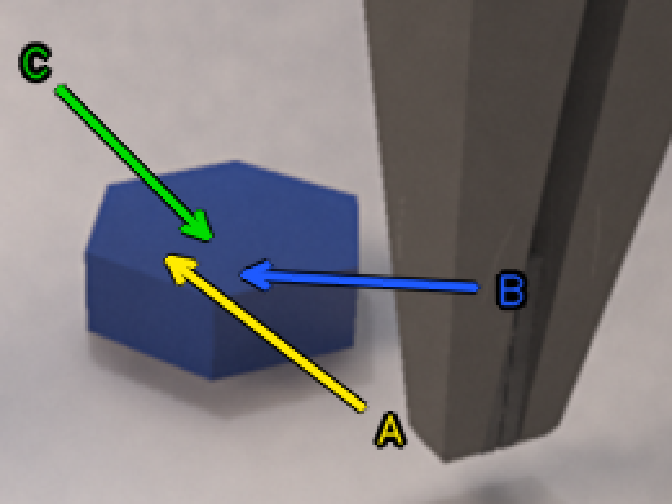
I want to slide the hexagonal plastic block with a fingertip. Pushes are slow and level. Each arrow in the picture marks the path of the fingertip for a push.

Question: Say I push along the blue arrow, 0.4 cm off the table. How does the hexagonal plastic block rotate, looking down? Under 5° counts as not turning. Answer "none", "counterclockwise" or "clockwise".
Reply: none

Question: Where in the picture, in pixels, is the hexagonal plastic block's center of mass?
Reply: (225, 262)

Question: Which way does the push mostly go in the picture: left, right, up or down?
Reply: left

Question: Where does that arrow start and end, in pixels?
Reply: From (474, 287) to (246, 274)
